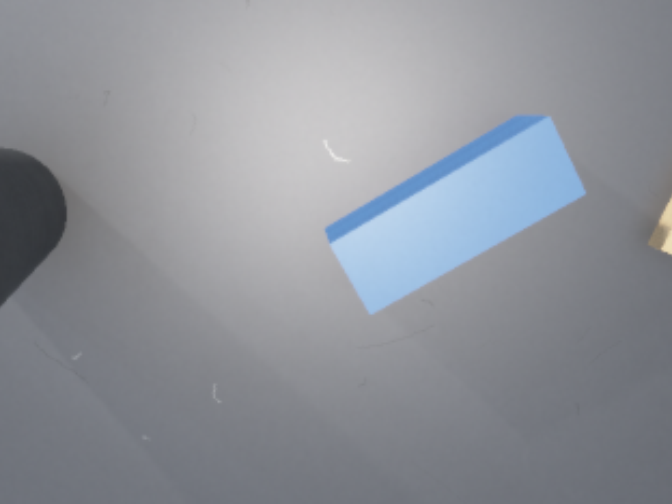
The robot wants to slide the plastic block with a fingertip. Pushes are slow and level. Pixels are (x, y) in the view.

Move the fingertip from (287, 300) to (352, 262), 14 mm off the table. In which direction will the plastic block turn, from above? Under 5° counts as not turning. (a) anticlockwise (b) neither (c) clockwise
b
